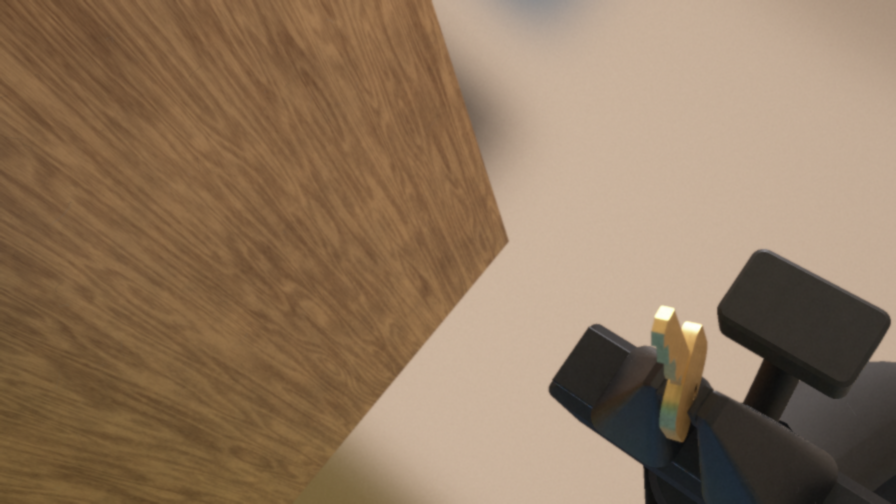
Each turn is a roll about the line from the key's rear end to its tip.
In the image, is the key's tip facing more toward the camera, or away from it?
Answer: Toward
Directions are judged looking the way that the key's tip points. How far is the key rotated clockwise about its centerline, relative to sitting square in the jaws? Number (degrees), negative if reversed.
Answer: 19
